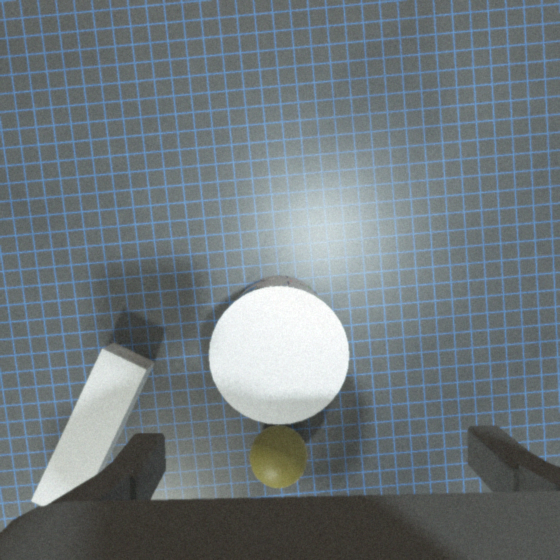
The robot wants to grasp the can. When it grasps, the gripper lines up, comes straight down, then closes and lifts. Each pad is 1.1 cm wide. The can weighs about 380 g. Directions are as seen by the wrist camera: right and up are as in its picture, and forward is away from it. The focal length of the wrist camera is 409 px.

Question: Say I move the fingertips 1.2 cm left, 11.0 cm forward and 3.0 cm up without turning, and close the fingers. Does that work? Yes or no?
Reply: Yes
